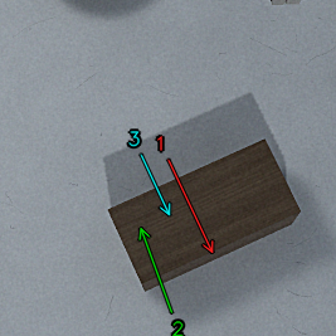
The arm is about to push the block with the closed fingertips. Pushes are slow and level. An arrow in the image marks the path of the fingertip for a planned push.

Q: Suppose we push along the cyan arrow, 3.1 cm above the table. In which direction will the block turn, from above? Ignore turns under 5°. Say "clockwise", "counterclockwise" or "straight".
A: counterclockwise
